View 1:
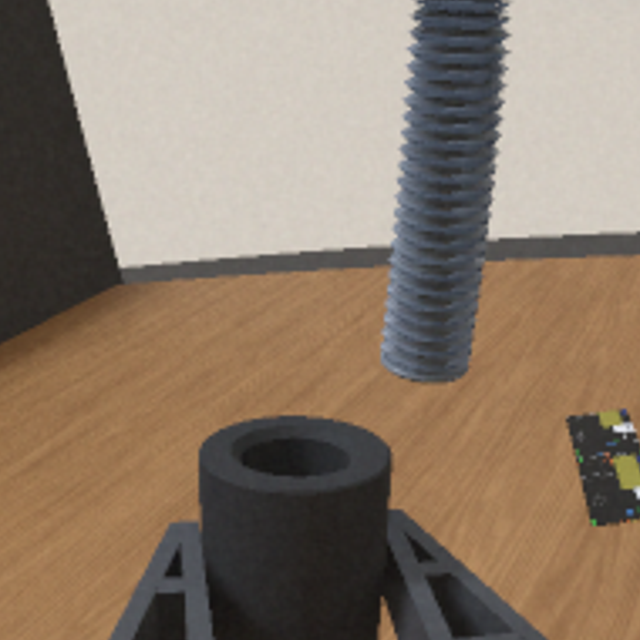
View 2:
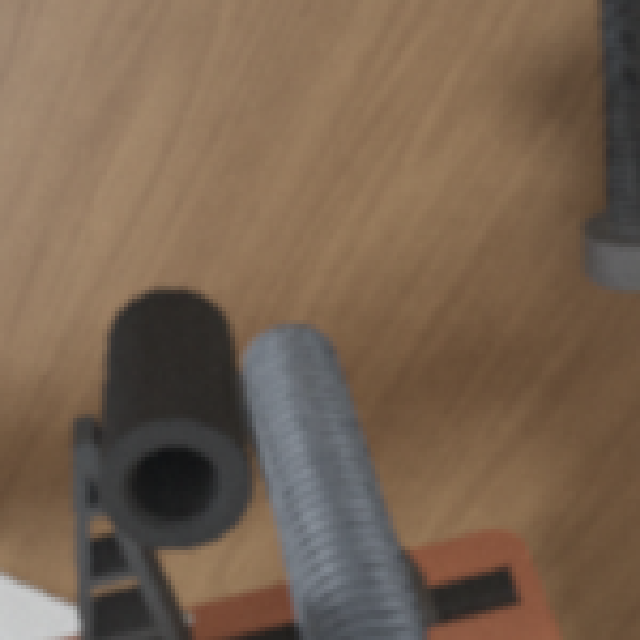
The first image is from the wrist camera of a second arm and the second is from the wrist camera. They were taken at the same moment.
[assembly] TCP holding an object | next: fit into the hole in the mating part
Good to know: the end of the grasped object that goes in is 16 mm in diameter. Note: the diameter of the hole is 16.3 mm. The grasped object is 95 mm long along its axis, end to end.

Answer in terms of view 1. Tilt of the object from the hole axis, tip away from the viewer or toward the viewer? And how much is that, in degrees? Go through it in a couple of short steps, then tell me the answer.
If it were straight, the object would be seen about 73° from end-on
It's seen about 64° from end-on
Its rear end leans 73 - 64 = 9° toward the viewer, so its tip points away from the viewer
So: Away, 9°
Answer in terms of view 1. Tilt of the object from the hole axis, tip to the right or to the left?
Left
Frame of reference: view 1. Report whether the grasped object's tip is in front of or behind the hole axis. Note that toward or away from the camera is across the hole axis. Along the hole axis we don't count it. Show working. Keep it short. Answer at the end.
View 1: tip at (423, 364), hole at (295, 449)
View 2: tip at (288, 360), hole at (175, 488)
Let g be the gap along the axis, d the offset away from view 1's camera, and s the offset to the right in view 1
s ≈ 19.8 mm
In view 1 it looks 15.0 mm out along the axis: 0.92 g + 0.39 d - 0.03 s = 15.0
In view 2 it looks -20.5 mm out along the axis: 0.55 g - 0.84 d - 0.01 s = -20.5
Solving: g = 5.2 mm, d = 27.6 mm
So: Behind
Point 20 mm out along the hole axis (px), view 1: (297, 317)
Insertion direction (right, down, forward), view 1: [0.02, 0.94, 0.34]
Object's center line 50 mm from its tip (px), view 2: (348, 579)
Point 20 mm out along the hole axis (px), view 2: (178, 554)
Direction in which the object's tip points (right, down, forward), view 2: [-0.14, -0.68, 0.72]
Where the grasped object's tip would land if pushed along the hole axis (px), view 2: (285, 346)
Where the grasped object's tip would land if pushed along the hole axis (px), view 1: (422, 392)
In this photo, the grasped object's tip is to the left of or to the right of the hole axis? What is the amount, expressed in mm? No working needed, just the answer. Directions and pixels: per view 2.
Right, 22.0 mm
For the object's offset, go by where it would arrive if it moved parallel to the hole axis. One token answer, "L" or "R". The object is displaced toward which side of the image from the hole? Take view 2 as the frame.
R
